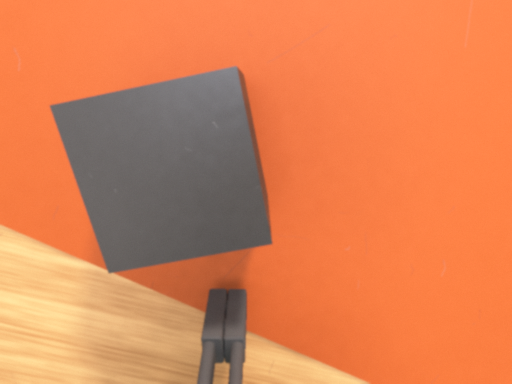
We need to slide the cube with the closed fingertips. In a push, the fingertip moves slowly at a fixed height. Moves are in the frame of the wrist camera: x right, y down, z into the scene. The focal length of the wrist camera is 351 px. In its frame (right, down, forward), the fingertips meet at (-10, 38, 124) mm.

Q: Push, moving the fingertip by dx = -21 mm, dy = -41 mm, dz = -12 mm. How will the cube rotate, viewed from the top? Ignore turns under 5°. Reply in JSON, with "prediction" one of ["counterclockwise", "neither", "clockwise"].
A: {"prediction": "clockwise"}
